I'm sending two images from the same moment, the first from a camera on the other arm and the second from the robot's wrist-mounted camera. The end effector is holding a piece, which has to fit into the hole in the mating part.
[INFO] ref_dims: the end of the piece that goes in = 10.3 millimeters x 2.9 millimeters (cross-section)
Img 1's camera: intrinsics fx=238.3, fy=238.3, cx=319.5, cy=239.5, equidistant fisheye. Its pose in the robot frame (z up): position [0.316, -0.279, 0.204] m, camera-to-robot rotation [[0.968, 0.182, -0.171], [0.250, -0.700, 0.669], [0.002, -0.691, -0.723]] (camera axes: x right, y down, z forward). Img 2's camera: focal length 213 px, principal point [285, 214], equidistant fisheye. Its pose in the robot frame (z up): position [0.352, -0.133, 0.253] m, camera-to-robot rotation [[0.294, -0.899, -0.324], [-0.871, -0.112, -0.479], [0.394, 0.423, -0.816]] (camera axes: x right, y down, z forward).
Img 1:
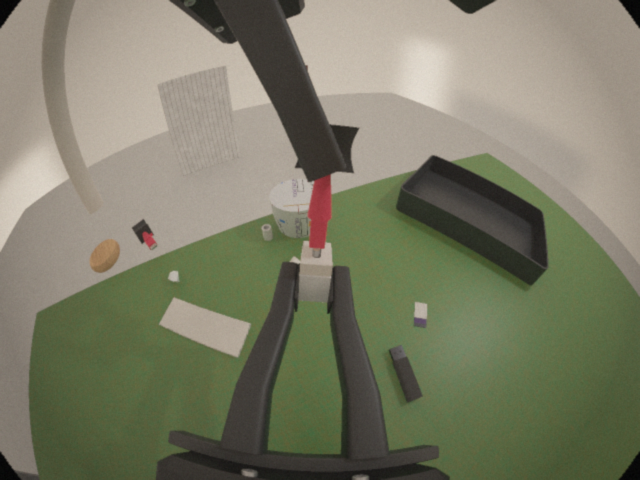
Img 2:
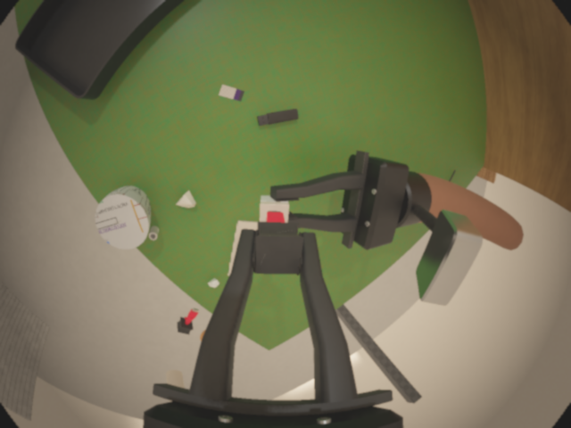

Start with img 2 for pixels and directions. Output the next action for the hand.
It's lined up and straight, so slide it straight in.

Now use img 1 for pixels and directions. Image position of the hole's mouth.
[316, 251]

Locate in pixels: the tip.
[316, 251]

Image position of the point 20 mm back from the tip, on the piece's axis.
[319, 214]

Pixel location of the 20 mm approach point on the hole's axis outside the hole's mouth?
[320, 214]

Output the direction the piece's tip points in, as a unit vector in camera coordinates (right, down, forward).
[-0.09, 0.88, 0.46]

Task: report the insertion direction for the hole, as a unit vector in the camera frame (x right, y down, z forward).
[-0.09, 0.89, 0.46]

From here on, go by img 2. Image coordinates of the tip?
[274, 214]

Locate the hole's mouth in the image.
[274, 213]

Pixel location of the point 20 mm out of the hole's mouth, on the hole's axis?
[275, 223]

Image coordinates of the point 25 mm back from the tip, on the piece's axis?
[276, 227]

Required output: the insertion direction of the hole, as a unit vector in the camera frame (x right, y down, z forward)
[-0.08, -0.36, 0.93]

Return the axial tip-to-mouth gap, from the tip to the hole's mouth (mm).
0.2

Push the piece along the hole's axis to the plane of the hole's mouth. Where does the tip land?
[274, 214]

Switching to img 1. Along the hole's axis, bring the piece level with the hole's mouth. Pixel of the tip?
[316, 252]
